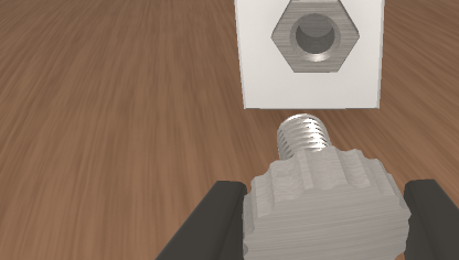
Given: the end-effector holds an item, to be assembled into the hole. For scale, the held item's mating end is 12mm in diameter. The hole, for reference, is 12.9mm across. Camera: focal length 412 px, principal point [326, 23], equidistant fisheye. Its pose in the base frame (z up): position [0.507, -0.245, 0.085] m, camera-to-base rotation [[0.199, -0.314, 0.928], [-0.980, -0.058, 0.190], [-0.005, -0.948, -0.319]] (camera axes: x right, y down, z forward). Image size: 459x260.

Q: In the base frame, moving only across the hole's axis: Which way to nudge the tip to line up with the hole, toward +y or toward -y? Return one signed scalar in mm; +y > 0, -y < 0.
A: -2.5

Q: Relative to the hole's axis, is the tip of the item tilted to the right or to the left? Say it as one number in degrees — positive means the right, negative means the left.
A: -10

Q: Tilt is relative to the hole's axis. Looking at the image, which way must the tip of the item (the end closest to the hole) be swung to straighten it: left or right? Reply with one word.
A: right
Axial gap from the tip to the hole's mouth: 43.5 mm
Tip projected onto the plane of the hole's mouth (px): [307, 59]
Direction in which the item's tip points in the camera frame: [-0.19, -0.31, 0.93]
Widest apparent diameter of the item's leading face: 49 px
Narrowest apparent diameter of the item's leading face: 40 px

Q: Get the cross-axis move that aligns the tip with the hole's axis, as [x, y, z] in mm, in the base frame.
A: [0.5, -2.5, 7.7]
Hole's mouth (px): [315, 37]
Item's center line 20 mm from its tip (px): [315, 189]

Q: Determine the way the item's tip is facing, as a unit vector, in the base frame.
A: [0.93, 0.38, 0.00]
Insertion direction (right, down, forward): [-0.01, -0.32, 0.95]

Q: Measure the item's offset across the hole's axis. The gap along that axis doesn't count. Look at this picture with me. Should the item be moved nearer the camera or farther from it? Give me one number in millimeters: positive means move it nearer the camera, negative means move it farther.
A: +7.9 mm
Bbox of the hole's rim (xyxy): [295, 19, 334, 56]
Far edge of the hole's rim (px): [313, 56]
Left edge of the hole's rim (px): [295, 36]

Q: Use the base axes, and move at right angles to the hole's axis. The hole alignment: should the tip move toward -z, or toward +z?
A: +z
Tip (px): [301, 133]
